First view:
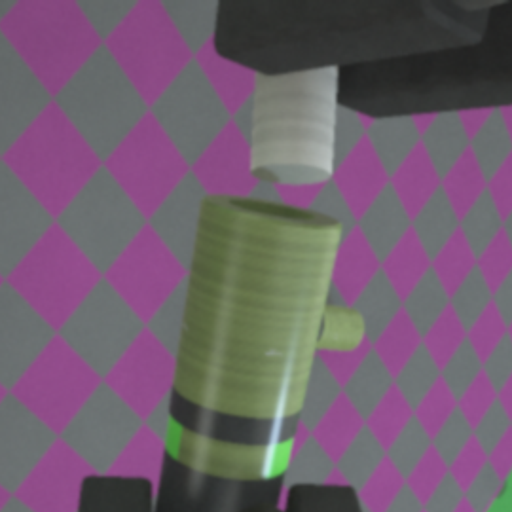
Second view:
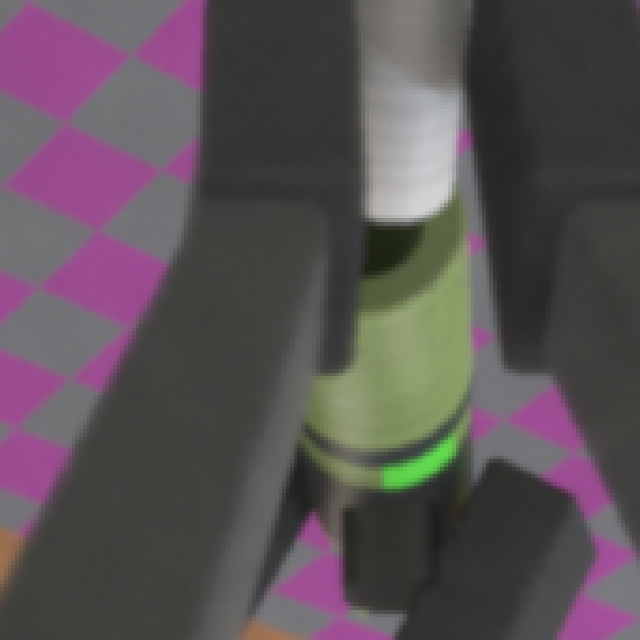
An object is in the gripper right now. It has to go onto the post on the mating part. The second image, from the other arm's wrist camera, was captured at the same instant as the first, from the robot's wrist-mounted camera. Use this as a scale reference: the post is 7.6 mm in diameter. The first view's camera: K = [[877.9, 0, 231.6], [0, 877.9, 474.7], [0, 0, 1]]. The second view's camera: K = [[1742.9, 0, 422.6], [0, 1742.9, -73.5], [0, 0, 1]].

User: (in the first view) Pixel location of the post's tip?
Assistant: [290, 174]
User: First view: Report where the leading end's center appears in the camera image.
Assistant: [272, 209]
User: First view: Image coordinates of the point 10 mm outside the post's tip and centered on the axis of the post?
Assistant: [285, 282]
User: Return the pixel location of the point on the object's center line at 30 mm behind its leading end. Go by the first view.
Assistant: [218, 493]
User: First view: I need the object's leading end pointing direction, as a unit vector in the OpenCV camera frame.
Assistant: [0.17, -0.90, -0.41]
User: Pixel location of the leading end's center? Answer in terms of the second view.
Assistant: [360, 221]
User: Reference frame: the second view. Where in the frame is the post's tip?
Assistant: [391, 182]
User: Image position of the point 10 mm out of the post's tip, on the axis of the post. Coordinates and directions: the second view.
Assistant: [382, 307]
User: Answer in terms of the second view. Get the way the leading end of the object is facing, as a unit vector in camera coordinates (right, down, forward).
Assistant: [-0.04, -0.66, -0.75]
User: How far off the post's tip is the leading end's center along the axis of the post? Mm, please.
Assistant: 3.5 mm
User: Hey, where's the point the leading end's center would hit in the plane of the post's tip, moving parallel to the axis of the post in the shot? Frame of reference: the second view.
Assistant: [363, 177]
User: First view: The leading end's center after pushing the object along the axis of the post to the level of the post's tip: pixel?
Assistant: [274, 171]
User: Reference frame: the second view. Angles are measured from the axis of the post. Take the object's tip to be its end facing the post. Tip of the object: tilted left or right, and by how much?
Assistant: Left by 5°
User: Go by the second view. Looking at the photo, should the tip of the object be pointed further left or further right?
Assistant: It should be pointed further right.
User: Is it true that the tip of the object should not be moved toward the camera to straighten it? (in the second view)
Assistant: Yes
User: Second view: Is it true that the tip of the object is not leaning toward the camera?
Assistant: No
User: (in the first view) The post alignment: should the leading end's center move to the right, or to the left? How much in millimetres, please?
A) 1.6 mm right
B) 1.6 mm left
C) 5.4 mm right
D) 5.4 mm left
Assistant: A
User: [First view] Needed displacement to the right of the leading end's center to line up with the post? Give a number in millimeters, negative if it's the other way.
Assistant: +1.6
